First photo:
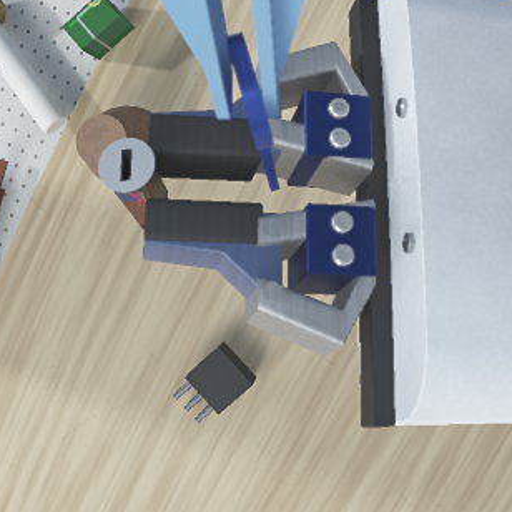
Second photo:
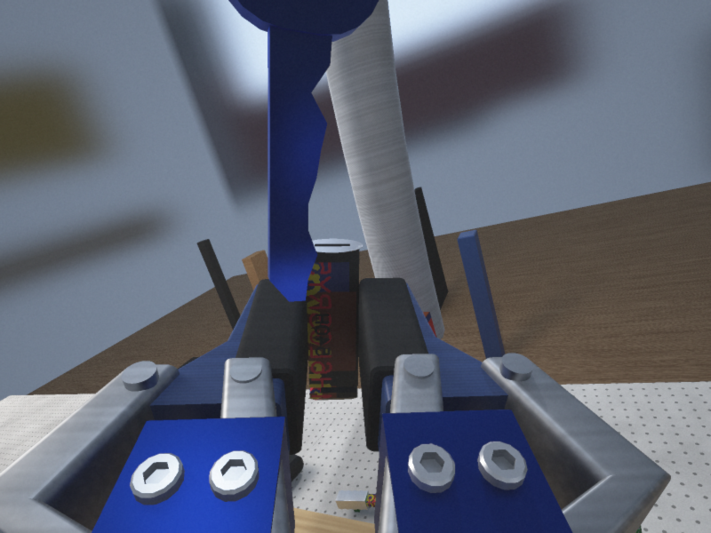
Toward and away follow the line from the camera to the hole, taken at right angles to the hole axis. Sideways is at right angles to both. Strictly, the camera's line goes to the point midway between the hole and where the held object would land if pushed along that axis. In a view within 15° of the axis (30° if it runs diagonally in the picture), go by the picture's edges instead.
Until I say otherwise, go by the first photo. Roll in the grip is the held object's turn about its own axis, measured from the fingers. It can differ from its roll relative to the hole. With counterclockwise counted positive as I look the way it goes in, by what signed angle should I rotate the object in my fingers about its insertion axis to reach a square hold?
-15°
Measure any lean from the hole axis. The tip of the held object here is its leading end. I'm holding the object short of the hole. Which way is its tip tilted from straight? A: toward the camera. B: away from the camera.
A
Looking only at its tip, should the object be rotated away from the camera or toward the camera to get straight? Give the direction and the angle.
Away from the camera, 3°
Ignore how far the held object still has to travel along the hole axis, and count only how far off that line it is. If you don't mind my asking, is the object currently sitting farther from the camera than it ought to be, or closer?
closer
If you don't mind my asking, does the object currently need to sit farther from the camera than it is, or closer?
farther
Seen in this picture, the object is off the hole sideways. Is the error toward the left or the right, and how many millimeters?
Toward the right, 28.9 mm
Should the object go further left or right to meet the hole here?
left
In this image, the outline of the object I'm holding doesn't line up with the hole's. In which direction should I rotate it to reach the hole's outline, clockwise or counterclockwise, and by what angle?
Clockwise, 15°.
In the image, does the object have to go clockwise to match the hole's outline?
Yes.
